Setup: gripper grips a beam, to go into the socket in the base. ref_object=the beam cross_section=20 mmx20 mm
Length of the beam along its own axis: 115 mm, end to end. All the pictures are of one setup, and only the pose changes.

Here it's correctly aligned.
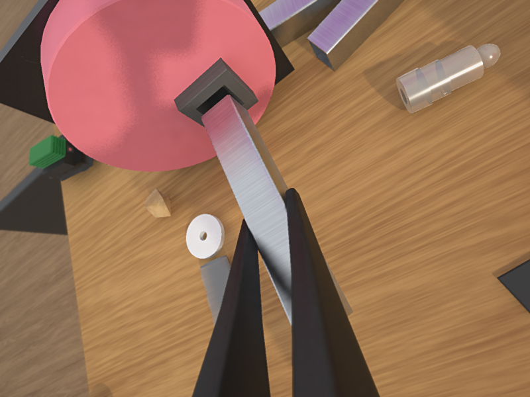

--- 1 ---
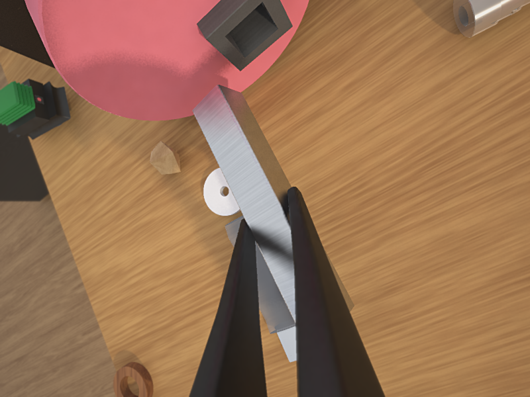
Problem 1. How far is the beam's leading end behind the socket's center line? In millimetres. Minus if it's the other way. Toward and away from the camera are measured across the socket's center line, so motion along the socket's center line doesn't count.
13
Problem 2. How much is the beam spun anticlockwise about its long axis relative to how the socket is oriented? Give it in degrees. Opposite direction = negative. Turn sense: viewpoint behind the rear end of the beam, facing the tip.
12
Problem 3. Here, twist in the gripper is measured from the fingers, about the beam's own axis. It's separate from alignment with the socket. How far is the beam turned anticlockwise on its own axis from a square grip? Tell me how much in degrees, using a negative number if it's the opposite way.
12

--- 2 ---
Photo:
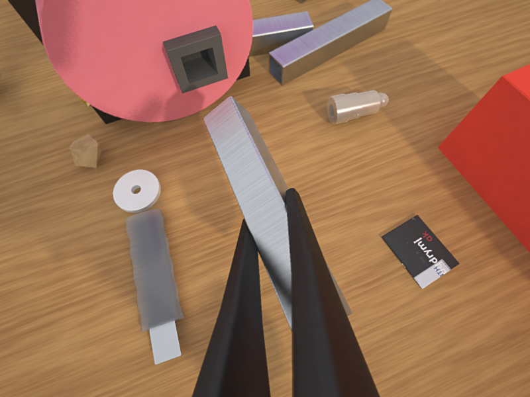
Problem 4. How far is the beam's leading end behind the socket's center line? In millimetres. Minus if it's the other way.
-5
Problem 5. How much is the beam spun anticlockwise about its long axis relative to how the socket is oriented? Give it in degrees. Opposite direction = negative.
29
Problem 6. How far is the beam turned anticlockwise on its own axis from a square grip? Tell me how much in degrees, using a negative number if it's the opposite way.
0

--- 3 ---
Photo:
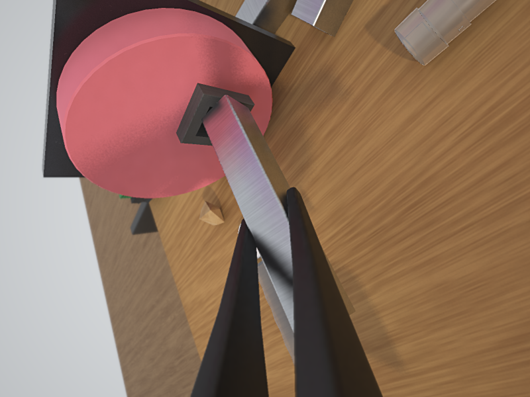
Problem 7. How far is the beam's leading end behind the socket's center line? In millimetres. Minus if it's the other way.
-5
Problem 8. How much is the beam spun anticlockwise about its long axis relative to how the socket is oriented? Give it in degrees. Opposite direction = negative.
-17
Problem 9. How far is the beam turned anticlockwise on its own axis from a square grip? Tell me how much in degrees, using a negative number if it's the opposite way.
8

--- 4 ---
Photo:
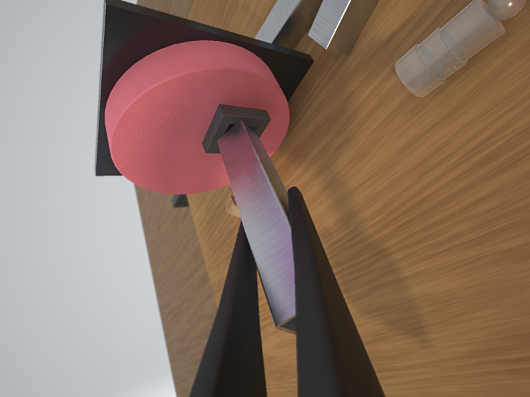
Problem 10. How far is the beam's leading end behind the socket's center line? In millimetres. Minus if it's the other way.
-5
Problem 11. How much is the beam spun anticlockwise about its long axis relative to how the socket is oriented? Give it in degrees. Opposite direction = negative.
-31
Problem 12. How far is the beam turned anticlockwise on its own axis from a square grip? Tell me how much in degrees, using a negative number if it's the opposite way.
1

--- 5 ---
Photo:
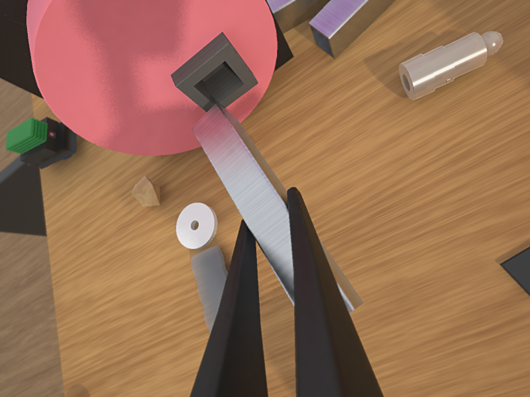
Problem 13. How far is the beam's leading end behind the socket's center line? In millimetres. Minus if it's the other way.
12
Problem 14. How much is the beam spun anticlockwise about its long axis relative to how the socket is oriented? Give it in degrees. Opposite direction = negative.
4
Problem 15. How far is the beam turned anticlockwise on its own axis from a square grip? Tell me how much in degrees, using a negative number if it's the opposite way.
0

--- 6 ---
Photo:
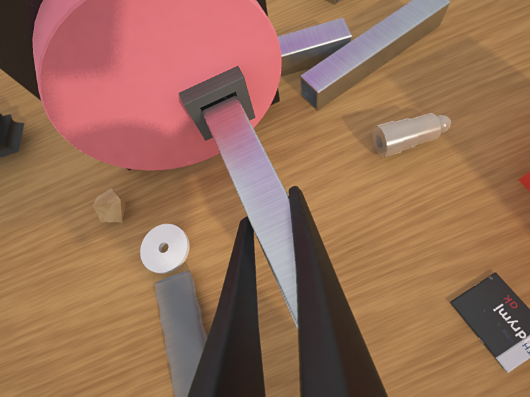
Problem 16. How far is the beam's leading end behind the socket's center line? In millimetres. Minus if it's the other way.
0
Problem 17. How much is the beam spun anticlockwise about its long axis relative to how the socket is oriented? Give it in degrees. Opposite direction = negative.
0
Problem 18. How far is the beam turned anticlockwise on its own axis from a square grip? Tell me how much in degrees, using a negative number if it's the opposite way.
-21

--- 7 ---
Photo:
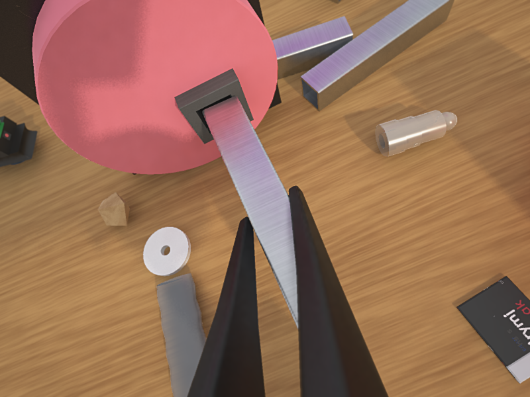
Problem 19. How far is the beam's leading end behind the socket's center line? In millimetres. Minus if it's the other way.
-1
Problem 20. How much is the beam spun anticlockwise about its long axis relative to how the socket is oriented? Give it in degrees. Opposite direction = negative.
-4
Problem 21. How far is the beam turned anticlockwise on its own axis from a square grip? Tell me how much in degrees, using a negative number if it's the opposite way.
-22
